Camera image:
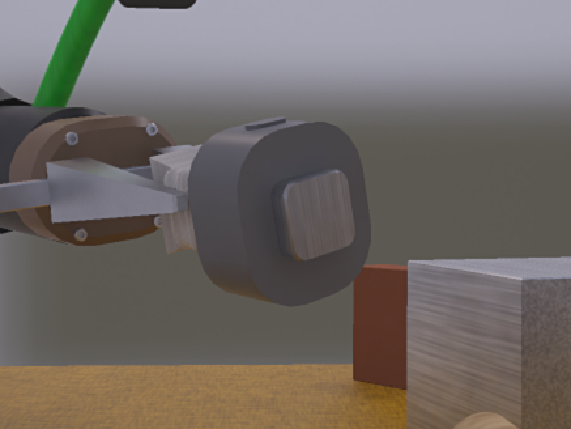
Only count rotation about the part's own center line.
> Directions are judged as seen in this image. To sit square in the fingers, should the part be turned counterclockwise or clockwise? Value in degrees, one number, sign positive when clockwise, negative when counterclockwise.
6
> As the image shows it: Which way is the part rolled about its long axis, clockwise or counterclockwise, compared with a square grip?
Counterclockwise
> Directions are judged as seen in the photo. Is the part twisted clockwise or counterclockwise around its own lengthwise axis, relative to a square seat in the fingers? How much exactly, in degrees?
Counterclockwise, 6 deg
